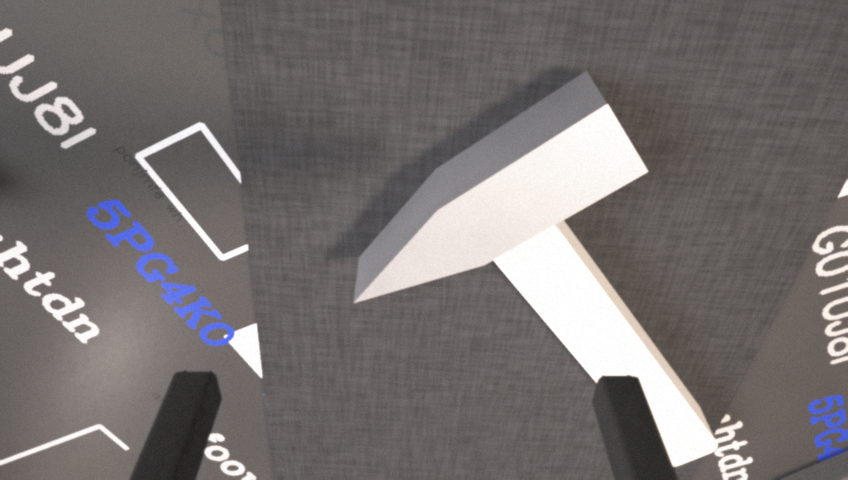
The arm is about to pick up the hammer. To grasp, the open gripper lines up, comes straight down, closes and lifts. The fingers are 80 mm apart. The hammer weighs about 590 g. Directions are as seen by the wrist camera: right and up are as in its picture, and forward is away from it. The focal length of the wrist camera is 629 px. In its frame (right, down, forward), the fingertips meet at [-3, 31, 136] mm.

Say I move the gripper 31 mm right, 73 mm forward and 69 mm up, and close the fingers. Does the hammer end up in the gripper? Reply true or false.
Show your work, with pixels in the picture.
Open fingertips: [386, 122] and [626, 126]
Their height above the table: 11 mm
Way in: a finger hits the hammer at [640, 161].
Answer: false
